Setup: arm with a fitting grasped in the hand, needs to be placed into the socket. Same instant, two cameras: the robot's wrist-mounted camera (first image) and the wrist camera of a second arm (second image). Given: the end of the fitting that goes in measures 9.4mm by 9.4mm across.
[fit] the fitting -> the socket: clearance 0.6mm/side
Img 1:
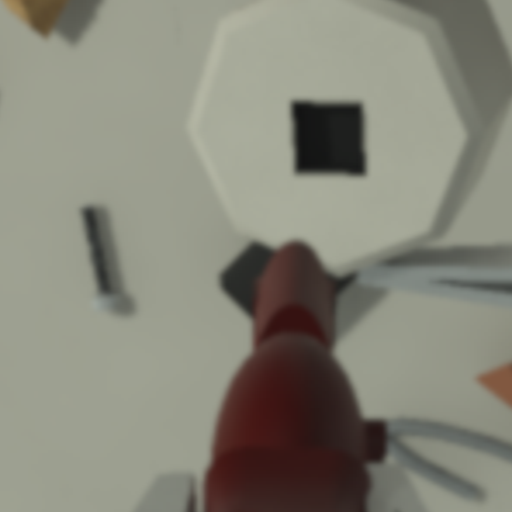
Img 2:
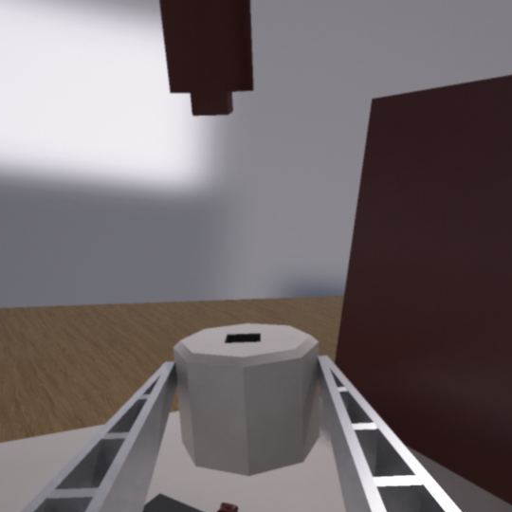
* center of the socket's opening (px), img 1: [328, 138]
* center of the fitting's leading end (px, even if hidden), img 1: [294, 314]
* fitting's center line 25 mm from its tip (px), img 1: [291, 395]
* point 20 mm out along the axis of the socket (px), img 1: [293, 174]
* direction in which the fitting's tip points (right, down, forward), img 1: [-0.01, -0.40, 0.91]
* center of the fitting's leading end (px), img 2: [213, 114]
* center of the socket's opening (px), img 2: [243, 337]
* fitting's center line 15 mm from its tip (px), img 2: [208, 47]
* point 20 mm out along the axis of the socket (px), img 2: [240, 276]
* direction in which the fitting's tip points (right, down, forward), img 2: [0.03, 0.86, 0.50]
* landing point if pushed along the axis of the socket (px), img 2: [227, 349]
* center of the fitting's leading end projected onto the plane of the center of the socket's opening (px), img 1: [410, 166]

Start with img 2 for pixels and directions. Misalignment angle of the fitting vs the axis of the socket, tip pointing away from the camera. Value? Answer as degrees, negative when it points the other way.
15.1

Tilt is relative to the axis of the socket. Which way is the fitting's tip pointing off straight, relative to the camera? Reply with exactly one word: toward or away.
away

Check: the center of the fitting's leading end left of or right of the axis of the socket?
left

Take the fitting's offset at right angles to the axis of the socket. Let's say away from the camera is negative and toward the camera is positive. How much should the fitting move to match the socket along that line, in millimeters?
-12 mm

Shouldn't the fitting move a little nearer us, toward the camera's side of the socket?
No

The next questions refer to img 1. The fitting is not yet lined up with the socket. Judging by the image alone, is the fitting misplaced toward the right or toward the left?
Toward the right

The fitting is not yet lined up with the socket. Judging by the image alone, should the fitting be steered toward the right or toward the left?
Toward the left

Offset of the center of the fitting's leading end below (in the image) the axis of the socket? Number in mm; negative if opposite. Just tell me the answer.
4

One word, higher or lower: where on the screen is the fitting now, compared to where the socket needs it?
lower

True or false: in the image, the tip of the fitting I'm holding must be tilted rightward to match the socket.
True

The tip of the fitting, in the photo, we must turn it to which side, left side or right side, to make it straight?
right
